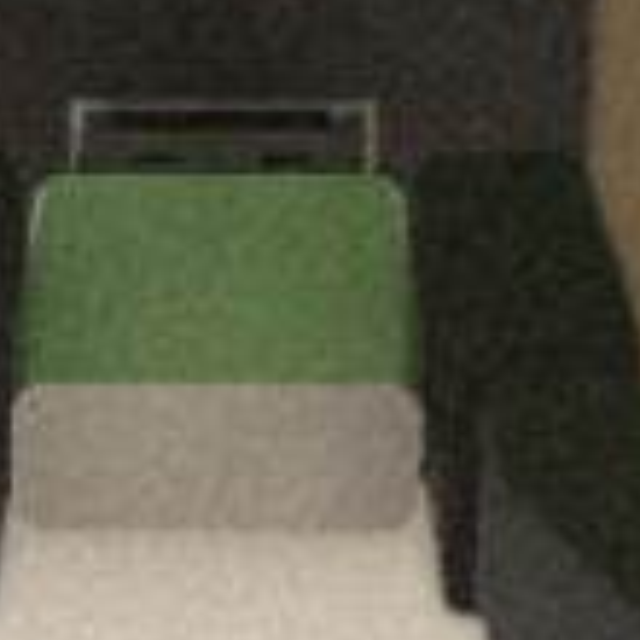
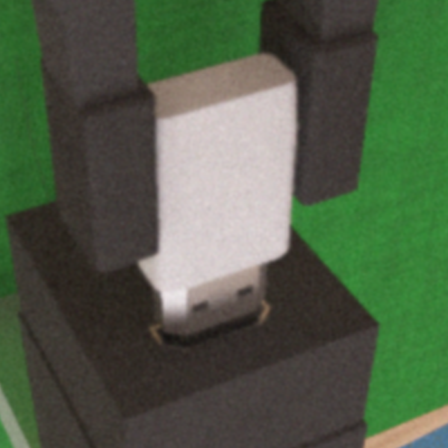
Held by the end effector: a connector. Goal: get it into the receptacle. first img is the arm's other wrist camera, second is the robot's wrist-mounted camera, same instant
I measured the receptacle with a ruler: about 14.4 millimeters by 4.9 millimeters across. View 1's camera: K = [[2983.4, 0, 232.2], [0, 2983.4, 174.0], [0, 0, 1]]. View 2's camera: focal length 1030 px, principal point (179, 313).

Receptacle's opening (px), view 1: (223, 154)
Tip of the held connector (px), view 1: (221, 171)
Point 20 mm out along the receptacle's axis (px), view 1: (222, 312)
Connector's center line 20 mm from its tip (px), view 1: (218, 333)
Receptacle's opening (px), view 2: (213, 323)
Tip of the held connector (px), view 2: (213, 312)
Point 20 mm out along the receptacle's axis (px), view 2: (215, 196)
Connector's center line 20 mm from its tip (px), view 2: (214, 183)
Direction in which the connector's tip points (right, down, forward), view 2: [0.02, 0.72, 0.70]
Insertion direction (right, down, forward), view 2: [0.01, 0.72, 0.69]
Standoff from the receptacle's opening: 2.0 mm
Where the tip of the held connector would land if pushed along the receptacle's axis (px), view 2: (213, 324)
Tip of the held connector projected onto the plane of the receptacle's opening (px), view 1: (221, 157)
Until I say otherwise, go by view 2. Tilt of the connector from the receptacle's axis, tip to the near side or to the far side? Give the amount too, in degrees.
0 degrees
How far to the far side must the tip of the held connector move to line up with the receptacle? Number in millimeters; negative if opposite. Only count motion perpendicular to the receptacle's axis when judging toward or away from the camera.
+0.2
